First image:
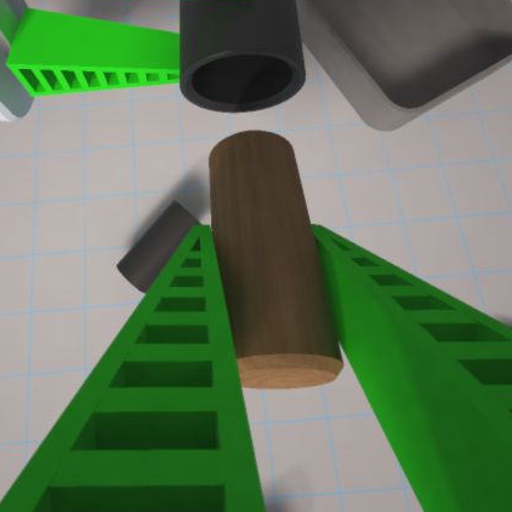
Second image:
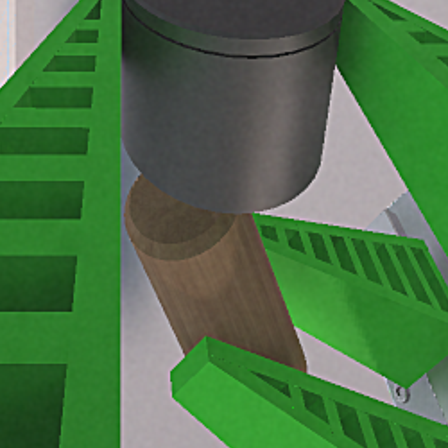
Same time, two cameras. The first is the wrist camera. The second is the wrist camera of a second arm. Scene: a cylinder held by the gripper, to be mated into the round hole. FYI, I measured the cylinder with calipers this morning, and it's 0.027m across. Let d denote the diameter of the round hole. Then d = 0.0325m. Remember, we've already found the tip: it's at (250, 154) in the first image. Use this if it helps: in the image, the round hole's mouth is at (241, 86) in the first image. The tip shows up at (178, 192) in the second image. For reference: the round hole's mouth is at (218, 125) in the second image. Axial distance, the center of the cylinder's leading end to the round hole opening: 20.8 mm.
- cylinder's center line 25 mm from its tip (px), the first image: (259, 223)
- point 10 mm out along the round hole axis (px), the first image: (243, 114)
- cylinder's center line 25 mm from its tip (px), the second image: (211, 271)
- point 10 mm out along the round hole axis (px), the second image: (215, 164)
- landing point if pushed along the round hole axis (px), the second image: (182, 116)
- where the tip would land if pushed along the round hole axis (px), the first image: (246, 96)
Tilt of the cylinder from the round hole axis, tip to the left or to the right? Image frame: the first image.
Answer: left
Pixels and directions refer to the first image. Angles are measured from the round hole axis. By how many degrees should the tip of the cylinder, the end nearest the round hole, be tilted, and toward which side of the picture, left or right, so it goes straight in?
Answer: 3° to the right
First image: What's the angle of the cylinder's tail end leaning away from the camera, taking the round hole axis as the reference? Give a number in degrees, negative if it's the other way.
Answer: -20
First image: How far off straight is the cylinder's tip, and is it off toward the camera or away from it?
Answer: 20°, away from the camera
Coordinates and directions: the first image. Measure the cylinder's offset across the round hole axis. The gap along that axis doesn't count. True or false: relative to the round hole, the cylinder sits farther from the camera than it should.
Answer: True
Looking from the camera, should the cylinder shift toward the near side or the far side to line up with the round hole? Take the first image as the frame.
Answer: Near side
